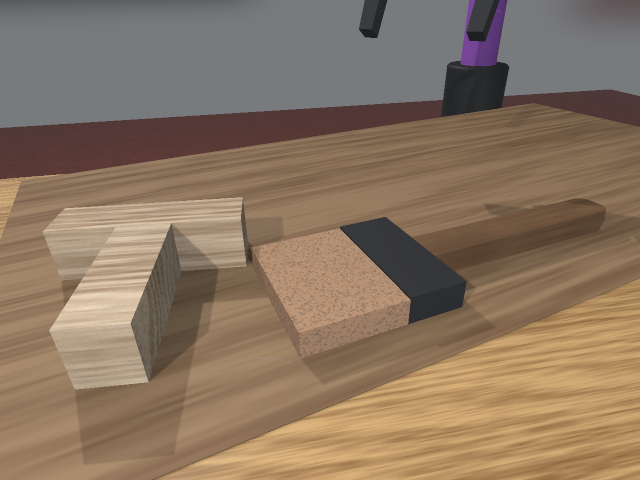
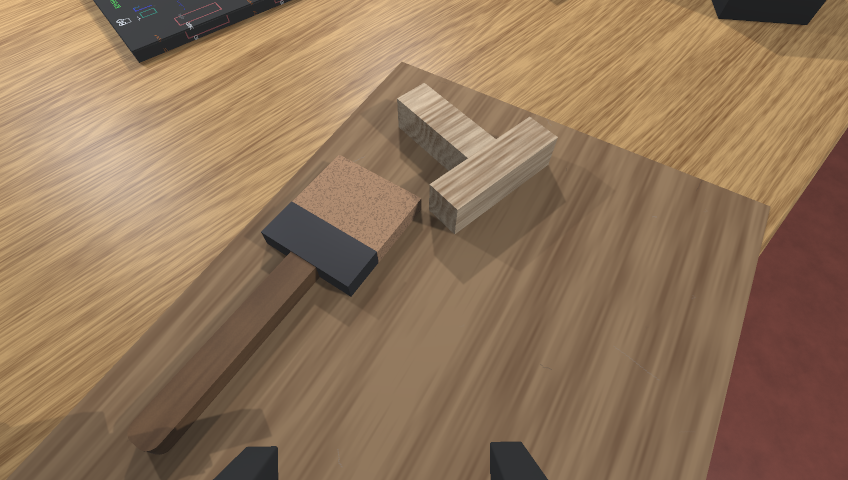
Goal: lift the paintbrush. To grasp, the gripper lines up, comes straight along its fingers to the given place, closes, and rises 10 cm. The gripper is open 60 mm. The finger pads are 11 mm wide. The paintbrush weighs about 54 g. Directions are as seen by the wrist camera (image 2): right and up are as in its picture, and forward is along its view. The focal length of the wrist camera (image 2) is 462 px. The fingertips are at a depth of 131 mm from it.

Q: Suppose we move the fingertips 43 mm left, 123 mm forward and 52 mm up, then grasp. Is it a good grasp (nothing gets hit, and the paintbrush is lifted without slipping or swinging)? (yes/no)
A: no

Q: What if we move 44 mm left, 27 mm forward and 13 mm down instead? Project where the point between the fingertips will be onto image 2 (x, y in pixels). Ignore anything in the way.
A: (261, 465)

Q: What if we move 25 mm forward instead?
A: (390, 428)

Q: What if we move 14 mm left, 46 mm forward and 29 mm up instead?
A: (357, 330)

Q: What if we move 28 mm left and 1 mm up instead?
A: (286, 461)

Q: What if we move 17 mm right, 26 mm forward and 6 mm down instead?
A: (440, 444)

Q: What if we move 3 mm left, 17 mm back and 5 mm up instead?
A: (365, 477)
